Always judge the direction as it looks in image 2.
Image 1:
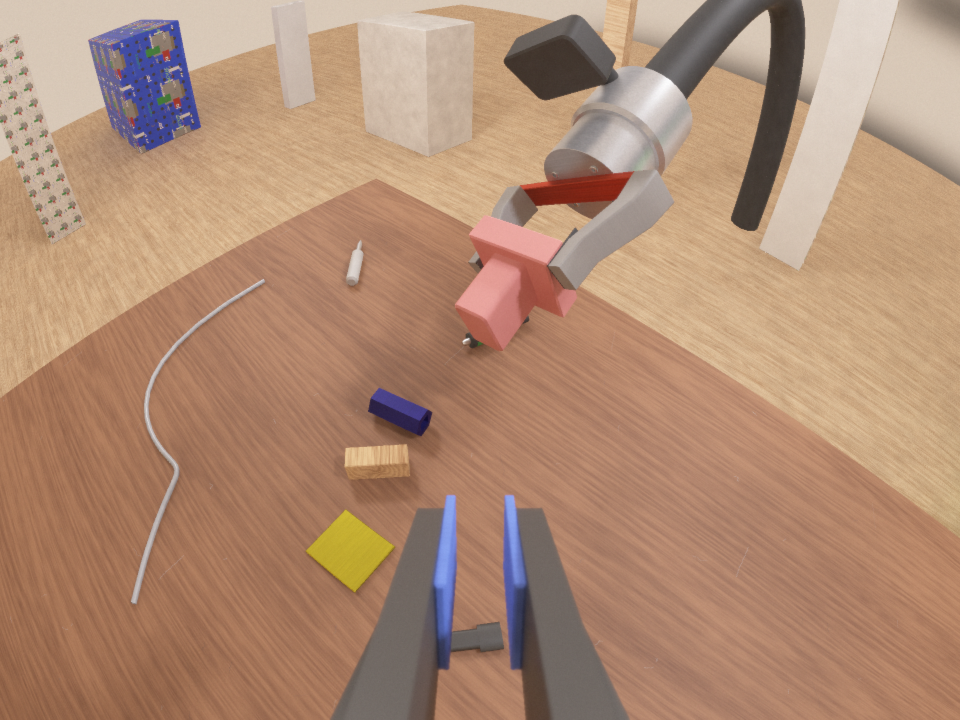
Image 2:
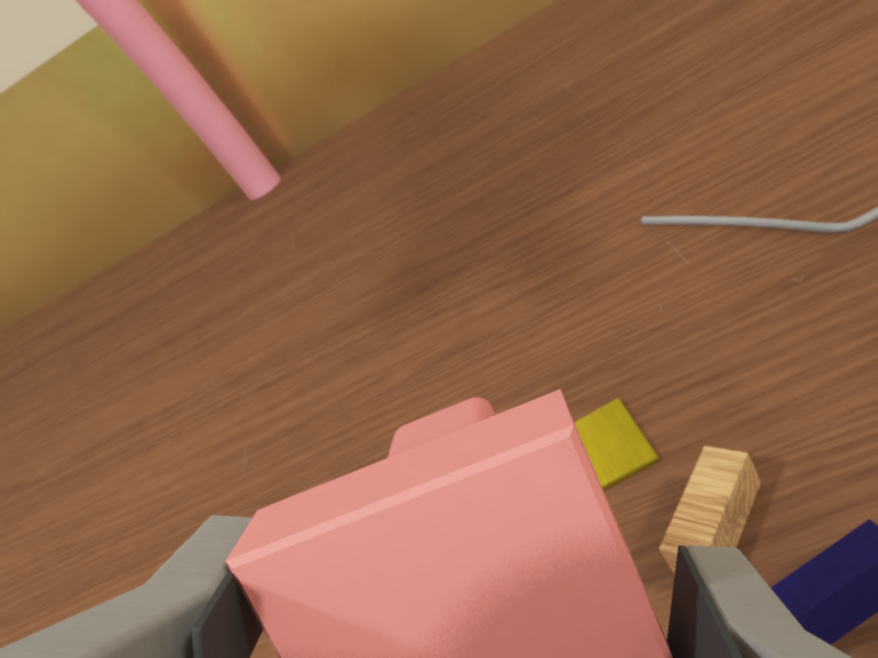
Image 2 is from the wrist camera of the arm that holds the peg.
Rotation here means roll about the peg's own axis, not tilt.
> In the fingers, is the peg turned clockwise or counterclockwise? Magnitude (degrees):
26° counterclockwise

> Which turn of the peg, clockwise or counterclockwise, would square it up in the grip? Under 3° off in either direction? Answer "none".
clockwise
